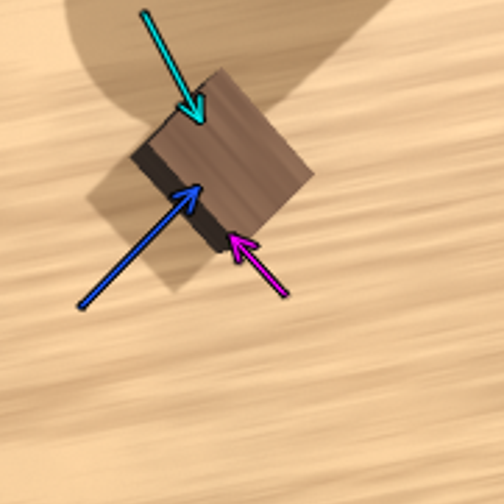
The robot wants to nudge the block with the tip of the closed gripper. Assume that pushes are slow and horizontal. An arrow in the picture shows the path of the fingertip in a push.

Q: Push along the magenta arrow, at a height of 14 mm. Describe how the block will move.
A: It slides, and turns clockwise by about 15° (seen from above).
